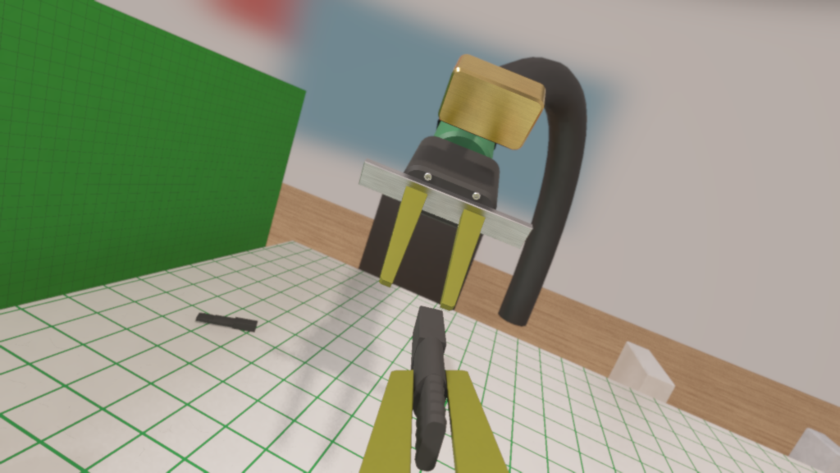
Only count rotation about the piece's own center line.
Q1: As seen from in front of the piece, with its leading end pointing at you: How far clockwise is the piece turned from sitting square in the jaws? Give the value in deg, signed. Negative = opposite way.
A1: -14
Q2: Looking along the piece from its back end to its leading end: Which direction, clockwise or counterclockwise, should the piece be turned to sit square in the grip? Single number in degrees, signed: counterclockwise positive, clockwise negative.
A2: 14
